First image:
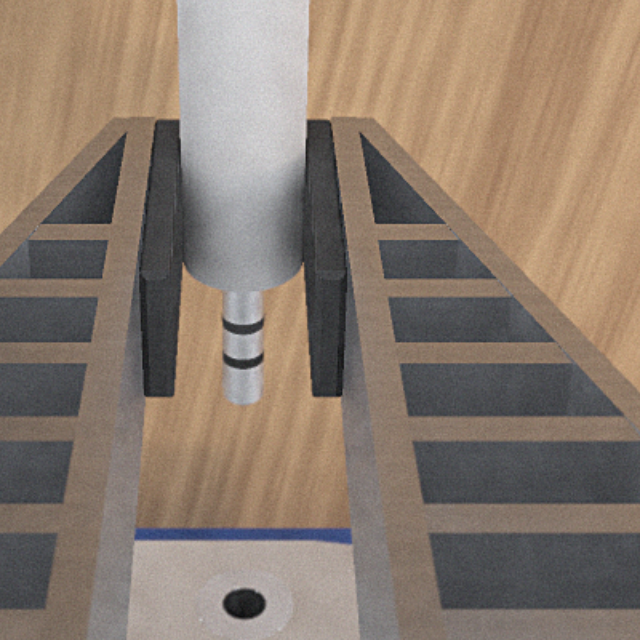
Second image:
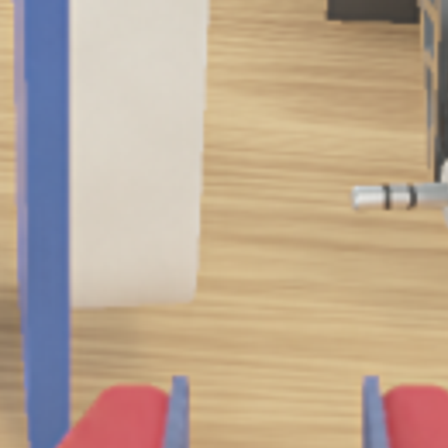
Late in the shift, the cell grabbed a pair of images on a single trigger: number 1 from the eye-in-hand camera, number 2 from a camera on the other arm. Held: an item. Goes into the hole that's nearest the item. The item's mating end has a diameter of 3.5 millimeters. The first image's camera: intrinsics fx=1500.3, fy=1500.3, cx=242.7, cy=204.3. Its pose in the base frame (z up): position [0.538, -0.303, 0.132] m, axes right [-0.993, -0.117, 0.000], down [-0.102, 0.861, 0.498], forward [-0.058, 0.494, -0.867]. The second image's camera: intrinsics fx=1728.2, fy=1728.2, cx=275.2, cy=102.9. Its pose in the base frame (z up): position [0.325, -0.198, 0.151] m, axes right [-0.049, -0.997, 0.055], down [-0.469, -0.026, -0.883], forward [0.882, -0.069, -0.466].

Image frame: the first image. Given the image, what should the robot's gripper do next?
It's lined up and straight, so slide it straight in.

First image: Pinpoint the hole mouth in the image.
(244, 603)

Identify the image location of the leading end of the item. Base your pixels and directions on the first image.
(243, 396)

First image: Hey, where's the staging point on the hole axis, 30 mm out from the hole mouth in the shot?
(244, 341)

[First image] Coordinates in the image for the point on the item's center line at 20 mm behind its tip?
(243, 195)

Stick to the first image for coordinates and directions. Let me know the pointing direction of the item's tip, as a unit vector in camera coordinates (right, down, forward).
[0.00, 0.86, 0.50]

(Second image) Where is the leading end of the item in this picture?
(352, 199)

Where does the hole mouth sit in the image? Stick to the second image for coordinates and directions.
(178, 205)

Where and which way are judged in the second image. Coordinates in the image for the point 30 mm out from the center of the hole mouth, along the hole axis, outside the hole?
(393, 197)

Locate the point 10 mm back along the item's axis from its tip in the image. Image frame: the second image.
(422, 196)

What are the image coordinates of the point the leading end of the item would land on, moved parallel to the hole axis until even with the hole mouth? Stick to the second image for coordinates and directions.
(178, 206)

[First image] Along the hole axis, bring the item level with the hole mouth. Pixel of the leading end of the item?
(243, 602)
